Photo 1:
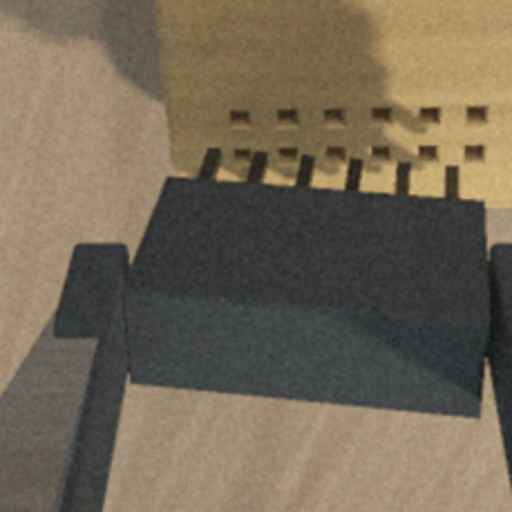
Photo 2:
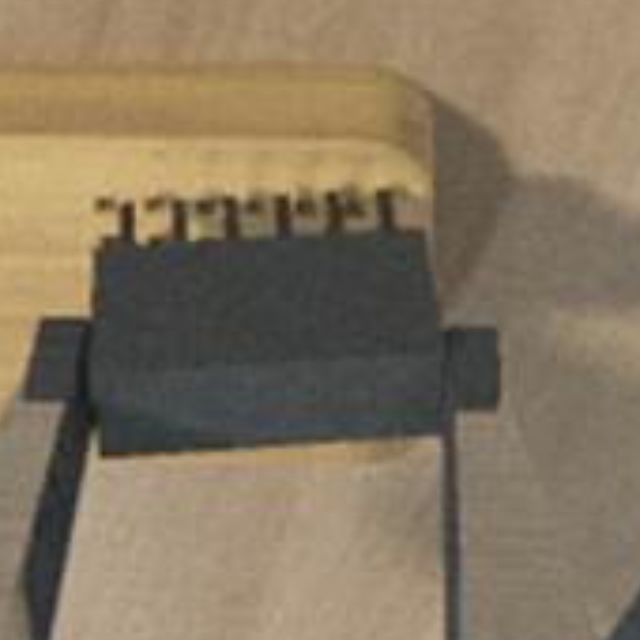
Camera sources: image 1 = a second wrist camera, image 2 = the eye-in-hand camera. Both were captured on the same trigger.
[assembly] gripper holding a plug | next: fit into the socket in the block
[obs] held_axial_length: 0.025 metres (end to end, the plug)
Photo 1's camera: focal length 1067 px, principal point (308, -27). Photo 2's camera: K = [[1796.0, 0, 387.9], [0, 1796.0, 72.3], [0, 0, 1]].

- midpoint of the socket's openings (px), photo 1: (357, 137)
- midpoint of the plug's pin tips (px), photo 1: (331, 181)
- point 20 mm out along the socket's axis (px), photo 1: (366, 268)
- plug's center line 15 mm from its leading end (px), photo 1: (315, 276)
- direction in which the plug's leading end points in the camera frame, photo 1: [0.12, -0.43, 0.90]
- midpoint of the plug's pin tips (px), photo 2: (256, 219)
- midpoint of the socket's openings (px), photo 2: (232, 227)
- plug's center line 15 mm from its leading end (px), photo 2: (264, 327)
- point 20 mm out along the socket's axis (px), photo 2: (214, 366)
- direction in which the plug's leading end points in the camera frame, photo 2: [-0.11, -0.61, 0.78]
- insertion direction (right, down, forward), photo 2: [0.01, -0.58, 0.81]
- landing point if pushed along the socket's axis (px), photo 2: (258, 200)
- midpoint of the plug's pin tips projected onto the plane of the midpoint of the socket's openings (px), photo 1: (331, 164)
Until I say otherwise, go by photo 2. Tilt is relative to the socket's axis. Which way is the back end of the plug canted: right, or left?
It's canted right.
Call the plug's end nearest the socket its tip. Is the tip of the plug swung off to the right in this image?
No.
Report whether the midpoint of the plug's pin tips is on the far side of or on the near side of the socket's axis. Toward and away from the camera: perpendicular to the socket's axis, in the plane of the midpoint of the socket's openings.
near side
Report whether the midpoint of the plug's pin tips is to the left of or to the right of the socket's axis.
right
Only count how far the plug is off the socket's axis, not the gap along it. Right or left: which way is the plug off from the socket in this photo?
It's off to the right.
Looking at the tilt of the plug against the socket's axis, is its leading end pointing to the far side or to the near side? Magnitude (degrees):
1° to the near side
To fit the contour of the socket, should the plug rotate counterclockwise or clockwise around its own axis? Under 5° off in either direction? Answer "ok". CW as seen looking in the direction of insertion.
ok
